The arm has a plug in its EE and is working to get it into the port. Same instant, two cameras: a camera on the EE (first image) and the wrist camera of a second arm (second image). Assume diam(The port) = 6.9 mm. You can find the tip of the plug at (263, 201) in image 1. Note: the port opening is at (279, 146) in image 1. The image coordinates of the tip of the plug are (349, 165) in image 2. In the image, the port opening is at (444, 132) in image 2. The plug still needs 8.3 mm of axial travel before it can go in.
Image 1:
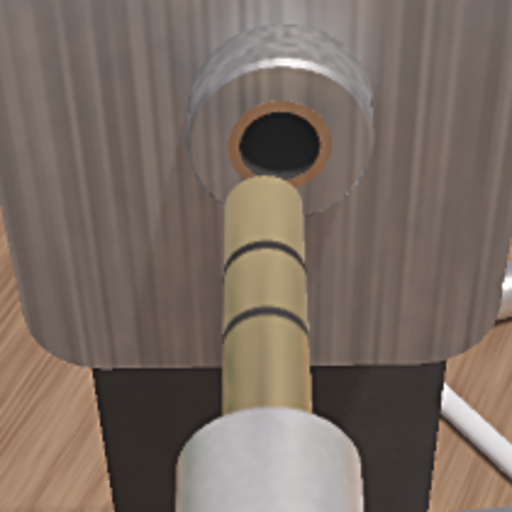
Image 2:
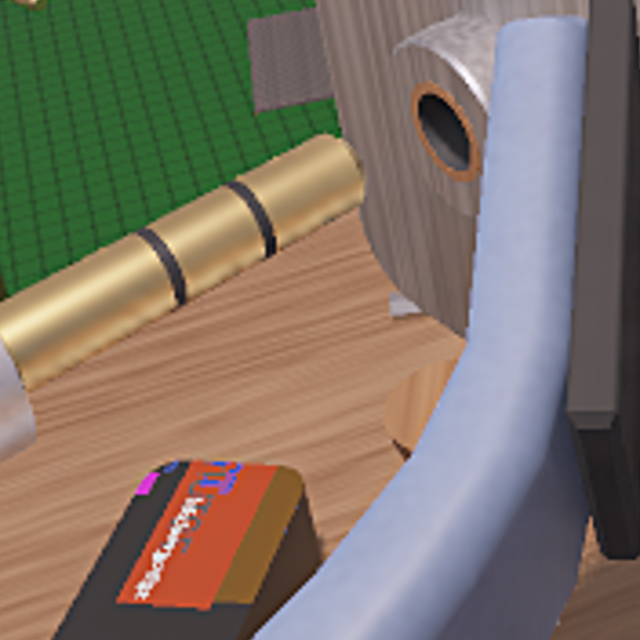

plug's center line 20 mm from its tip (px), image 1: (266, 371)
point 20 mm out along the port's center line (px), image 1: (278, 303)
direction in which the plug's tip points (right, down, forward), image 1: [0.04, -0.80, 0.60]
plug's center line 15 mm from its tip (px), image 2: (181, 256)
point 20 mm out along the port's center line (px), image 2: (228, 248)
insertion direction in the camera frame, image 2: [0.73, -0.38, 0.56]
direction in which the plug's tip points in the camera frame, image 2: [0.72, -0.38, 0.58]
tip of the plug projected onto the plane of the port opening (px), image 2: (434, 120)
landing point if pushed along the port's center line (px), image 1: (264, 141)
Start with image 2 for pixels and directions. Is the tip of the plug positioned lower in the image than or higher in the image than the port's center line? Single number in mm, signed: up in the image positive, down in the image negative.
1
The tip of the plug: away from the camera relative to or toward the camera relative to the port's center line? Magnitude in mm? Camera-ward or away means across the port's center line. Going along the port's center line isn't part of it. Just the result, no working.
1 mm away
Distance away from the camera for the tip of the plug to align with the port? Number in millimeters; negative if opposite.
-1
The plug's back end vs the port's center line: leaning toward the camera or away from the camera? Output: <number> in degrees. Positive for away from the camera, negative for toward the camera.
-1
